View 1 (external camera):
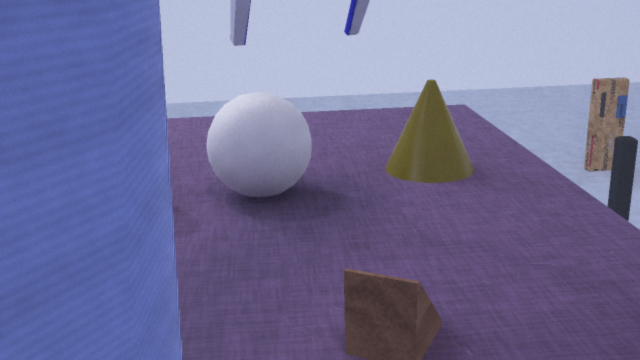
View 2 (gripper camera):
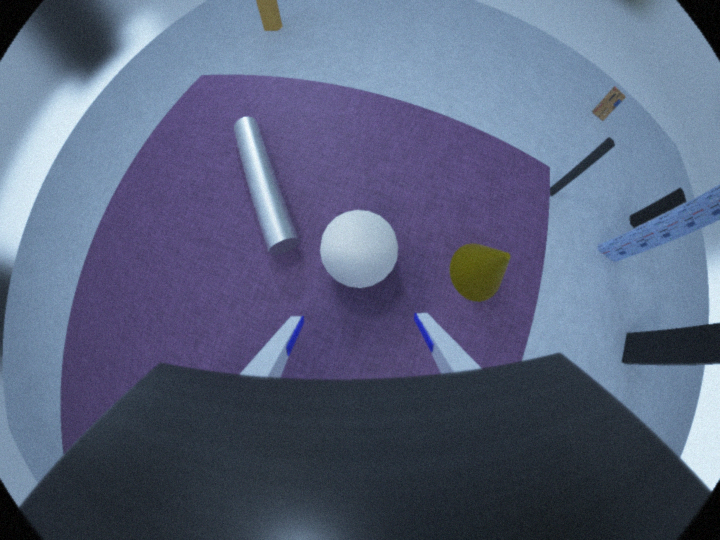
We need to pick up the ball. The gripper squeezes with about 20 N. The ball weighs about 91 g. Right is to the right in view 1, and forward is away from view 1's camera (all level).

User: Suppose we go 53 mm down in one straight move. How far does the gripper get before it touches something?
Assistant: All the way
